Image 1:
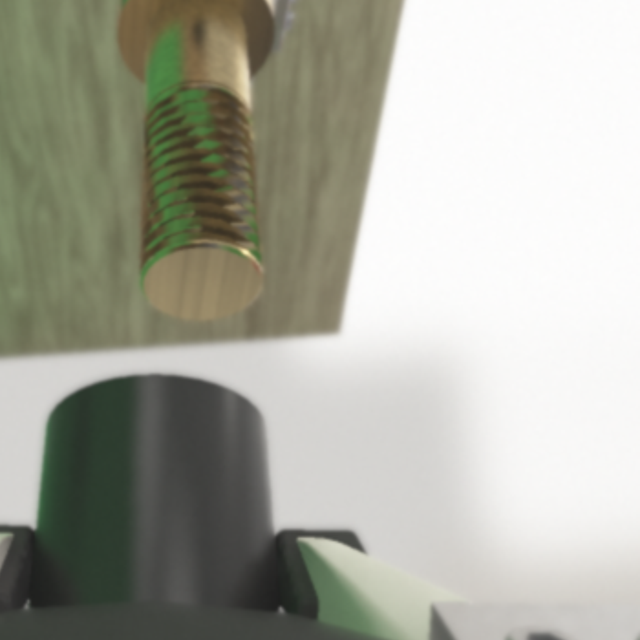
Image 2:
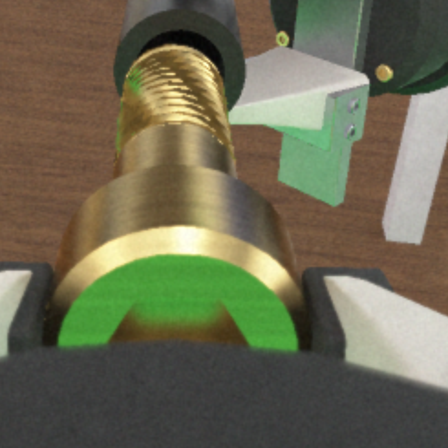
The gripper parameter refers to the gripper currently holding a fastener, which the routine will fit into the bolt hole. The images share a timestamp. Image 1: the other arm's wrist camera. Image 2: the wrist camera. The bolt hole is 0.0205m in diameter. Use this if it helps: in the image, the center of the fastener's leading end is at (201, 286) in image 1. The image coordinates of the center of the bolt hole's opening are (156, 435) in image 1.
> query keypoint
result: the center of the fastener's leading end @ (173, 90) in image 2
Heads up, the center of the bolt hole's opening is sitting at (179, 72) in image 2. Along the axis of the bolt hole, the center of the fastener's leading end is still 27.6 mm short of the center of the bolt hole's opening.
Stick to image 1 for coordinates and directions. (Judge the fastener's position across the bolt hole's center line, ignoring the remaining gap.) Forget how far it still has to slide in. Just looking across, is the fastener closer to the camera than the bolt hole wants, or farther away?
farther away
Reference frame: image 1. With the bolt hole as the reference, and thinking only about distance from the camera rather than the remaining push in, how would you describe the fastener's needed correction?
Closer to the camera
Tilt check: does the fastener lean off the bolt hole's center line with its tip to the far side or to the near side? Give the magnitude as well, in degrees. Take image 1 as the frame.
far side, 1°
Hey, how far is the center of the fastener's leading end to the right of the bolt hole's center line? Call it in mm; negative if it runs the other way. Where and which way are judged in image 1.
6.7
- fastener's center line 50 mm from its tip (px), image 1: (196, 77)
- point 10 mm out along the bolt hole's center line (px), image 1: (156, 374)
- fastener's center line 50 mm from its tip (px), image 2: (175, 222)
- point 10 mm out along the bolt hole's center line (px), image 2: (179, 89)
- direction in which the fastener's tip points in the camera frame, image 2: [0.00, -0.36, 0.93]
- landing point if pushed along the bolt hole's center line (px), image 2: (175, 44)
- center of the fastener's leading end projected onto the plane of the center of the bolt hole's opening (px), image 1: (205, 441)
